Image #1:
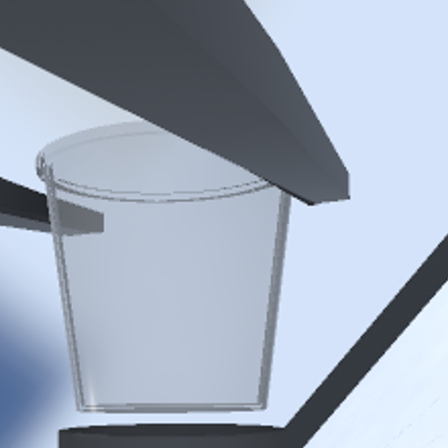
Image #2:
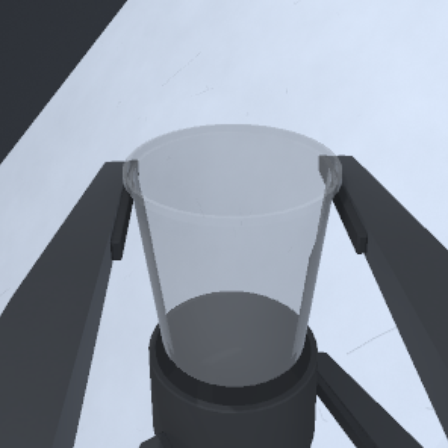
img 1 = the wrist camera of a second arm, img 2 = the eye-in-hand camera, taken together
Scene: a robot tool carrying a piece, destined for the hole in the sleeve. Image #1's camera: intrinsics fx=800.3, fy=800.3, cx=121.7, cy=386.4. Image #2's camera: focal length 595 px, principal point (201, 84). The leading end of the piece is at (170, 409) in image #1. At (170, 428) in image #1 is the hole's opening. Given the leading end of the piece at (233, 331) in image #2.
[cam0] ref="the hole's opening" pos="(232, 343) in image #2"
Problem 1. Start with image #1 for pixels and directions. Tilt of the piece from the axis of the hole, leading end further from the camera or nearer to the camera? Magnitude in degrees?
0 degrees
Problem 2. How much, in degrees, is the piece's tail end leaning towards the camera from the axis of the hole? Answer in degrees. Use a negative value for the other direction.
0
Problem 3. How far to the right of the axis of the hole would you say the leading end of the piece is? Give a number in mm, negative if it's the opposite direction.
+0.1
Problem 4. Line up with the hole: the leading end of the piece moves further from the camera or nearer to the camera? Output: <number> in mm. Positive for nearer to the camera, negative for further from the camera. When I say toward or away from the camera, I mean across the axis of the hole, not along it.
-0.2
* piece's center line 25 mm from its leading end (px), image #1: (169, 288)
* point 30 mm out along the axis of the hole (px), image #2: (231, 249)
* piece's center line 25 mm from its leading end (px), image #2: (232, 253)
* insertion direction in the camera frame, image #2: [0.02, 0.95, 0.30]
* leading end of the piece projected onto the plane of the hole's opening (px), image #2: (233, 343)
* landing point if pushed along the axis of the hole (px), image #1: (171, 428)
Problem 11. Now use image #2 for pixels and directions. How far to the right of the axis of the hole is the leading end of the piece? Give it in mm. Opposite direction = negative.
+0.1
